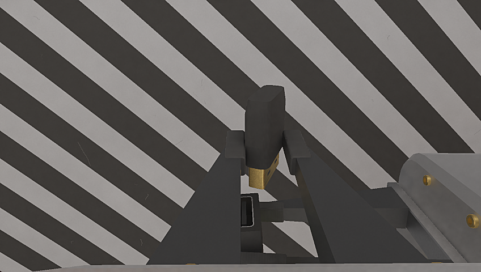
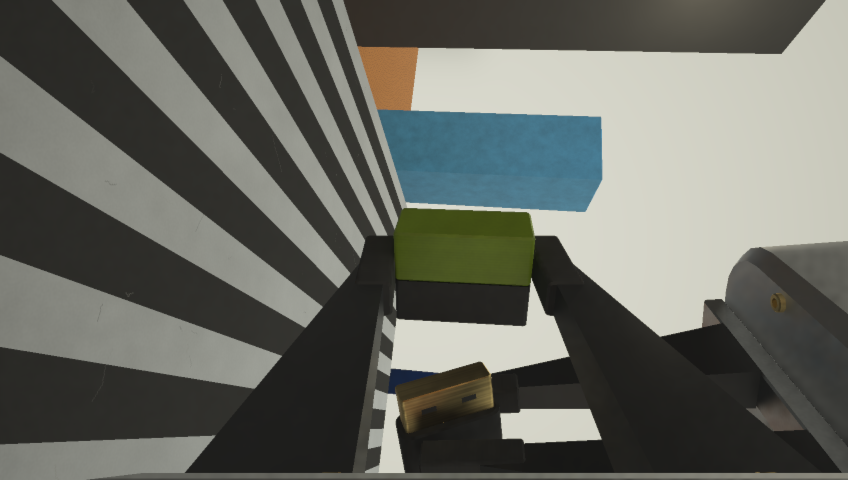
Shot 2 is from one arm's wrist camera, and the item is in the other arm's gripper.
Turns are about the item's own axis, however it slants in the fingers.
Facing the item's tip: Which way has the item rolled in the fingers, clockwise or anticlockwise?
anticlockwise
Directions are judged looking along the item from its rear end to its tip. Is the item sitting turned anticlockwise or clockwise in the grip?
clockwise
